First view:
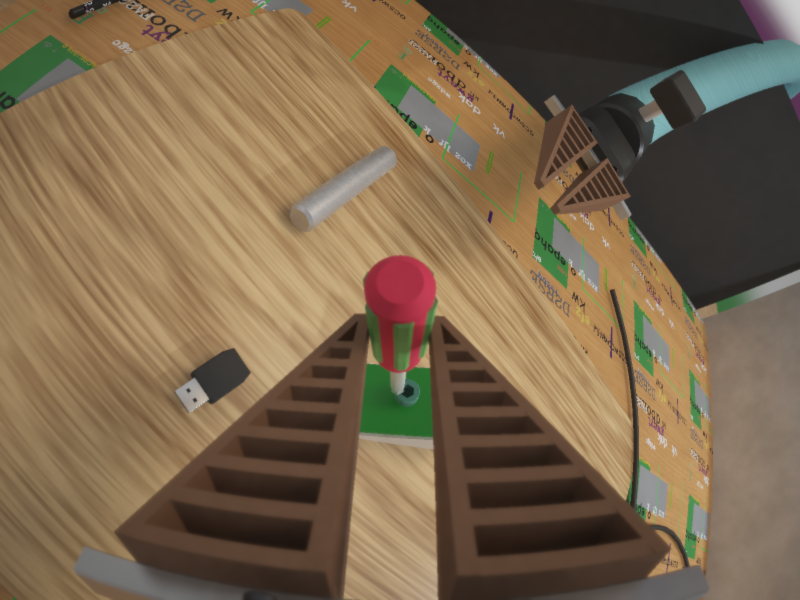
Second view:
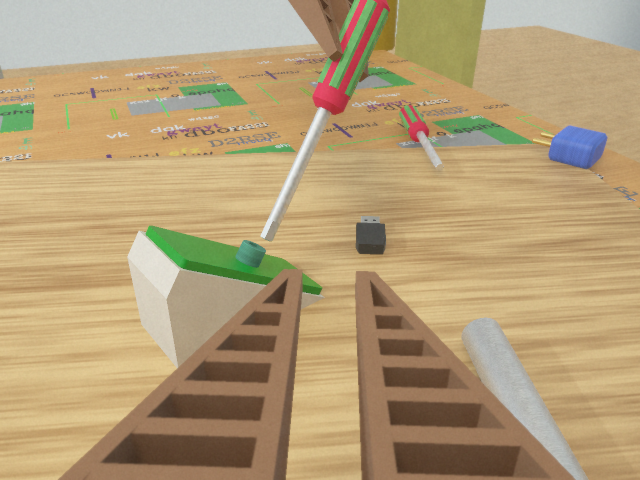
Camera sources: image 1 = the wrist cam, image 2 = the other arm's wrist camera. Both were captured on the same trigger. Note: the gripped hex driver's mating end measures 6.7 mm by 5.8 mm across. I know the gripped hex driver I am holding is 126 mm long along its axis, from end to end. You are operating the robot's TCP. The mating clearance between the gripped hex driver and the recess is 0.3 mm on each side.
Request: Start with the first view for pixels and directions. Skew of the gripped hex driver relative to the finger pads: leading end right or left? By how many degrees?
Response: 0°
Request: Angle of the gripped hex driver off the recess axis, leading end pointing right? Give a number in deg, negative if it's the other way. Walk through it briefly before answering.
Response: Leading end at (397, 388)
50 mm back along its center line: (398, 364)
If it were straight, that would be at (402, 358)
The difference has a component of 4.1 px left
At about 2.58 px/mm, that's 4.1 / 2.58 = 1.6 mm
Its back end leans asin(1.6 / 50) = 2° that way, so its leading end points right
=> 2
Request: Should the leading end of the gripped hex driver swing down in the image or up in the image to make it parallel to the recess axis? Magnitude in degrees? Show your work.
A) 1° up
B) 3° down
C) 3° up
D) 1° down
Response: Leading end at (397, 388)
50 mm back along its center line: (398, 364)
If it were straight, that would be at (402, 358)
The difference has a component of 6.1 px down in the image
At about 2.46 px/mm, that's 6.1 / 2.46 = 2.5 mm
Its back end leans asin(2.5 / 50) = 3° that way, so its leading end points up in the image
=> B
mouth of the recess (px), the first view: (407, 391)
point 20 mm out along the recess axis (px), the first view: (410, 381)
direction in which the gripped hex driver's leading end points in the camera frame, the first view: [0.01, 0.40, 0.92]
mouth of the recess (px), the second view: (254, 245)
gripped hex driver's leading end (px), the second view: (266, 239)
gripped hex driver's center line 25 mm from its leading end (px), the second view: (287, 193)
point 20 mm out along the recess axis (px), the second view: (272, 208)
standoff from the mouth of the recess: 4.3 mm
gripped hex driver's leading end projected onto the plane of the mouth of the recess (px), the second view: (262, 247)
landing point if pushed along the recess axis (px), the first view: (397, 390)
